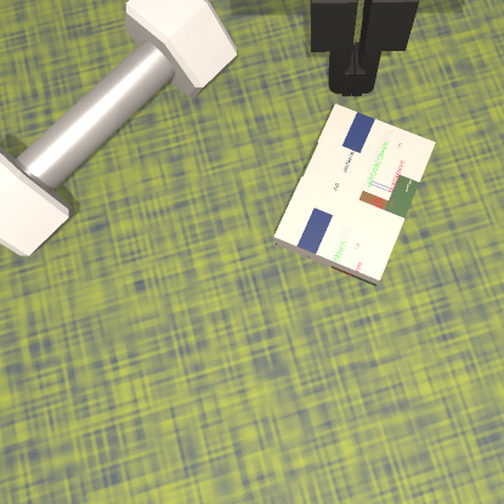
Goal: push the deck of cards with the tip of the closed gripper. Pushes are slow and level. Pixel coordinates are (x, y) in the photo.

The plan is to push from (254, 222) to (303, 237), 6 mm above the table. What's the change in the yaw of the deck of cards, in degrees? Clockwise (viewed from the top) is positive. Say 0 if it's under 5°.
-23
